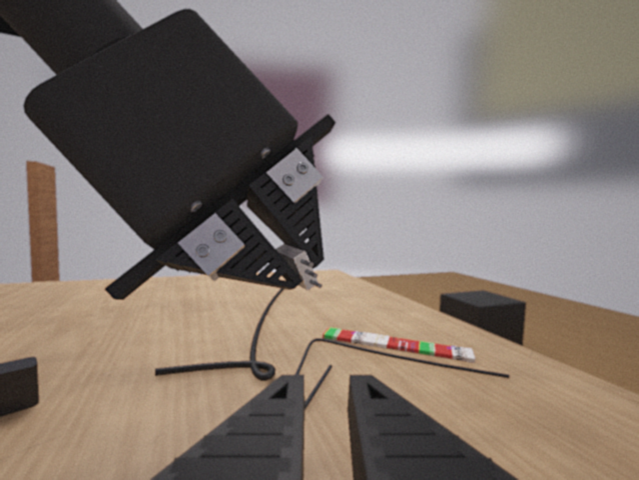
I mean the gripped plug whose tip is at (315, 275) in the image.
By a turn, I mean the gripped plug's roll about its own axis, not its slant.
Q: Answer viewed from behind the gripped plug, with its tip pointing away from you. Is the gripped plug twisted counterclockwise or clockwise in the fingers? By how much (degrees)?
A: counterclockwise, 11.9°
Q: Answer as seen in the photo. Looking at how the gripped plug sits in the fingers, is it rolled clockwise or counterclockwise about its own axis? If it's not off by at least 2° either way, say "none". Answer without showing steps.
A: clockwise
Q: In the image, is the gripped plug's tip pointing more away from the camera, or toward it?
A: toward
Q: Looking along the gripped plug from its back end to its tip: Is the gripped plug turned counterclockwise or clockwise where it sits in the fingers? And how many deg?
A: counterclockwise, 11.9°
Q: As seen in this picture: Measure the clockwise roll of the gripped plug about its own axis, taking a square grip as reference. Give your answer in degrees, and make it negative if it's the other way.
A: 11.9
